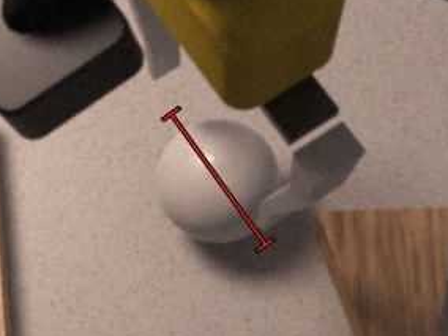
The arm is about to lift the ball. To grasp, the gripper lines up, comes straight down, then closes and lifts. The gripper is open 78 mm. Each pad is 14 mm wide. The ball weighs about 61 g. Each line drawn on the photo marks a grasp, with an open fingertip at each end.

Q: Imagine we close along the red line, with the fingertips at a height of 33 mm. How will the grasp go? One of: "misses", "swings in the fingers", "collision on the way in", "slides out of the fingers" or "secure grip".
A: secure grip
